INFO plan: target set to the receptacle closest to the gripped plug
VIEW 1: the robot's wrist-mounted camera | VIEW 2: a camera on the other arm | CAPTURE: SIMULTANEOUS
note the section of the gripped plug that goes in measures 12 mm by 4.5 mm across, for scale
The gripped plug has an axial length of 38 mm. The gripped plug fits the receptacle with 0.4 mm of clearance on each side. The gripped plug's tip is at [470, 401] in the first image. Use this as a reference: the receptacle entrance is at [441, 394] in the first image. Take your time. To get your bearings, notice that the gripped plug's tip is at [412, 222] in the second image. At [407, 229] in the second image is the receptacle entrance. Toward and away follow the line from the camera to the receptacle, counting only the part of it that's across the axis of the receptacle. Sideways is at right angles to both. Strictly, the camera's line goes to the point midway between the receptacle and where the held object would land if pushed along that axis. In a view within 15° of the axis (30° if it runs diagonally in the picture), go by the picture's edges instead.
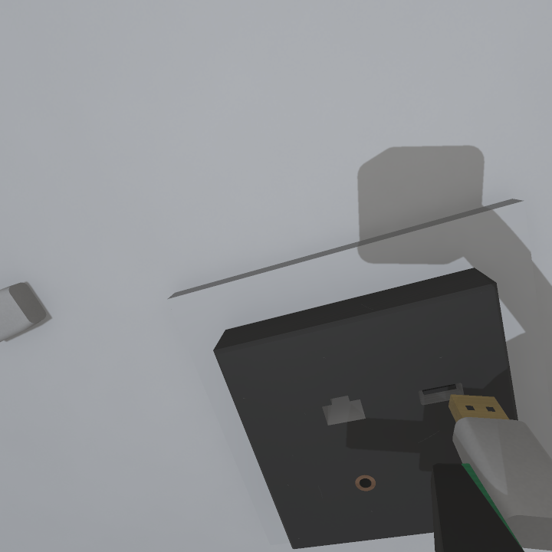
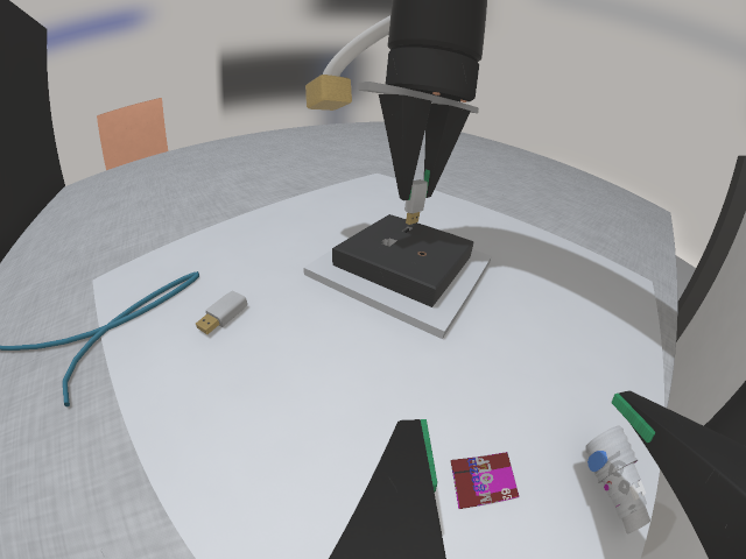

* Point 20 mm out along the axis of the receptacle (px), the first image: [465, 441]
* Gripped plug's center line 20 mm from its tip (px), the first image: [502, 457]
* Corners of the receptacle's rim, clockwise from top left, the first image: [417, 391], [461, 382], [464, 397], [421, 405]
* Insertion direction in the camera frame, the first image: [0.11, -0.30, 0.95]
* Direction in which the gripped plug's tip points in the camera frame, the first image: [0.11, -0.35, 0.93]
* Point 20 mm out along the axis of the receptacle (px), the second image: [409, 208]
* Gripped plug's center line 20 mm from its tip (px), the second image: [415, 201]
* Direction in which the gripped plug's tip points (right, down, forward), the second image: [-0.08, 0.79, 0.61]
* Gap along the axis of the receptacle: 4.6 mm
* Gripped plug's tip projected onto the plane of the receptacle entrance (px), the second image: [411, 227]
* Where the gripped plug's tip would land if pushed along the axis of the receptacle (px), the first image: [464, 391]

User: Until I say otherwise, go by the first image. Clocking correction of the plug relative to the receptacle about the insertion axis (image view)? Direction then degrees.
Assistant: CCW 17.2 deg

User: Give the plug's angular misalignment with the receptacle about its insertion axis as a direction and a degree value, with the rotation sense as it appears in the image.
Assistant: clockwise 17.2 deg

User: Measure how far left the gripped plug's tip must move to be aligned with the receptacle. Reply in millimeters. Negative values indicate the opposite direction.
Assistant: +6.3

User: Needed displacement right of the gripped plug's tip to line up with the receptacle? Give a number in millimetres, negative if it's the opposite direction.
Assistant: -6.3

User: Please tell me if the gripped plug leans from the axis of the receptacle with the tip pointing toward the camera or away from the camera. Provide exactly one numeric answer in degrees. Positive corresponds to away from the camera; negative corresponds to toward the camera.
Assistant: -2.5

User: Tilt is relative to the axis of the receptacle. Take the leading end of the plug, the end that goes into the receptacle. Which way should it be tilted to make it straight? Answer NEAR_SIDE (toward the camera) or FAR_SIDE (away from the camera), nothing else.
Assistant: FAR_SIDE

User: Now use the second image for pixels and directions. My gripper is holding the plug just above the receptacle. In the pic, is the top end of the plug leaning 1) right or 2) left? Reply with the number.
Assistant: 1

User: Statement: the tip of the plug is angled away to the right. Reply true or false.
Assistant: false
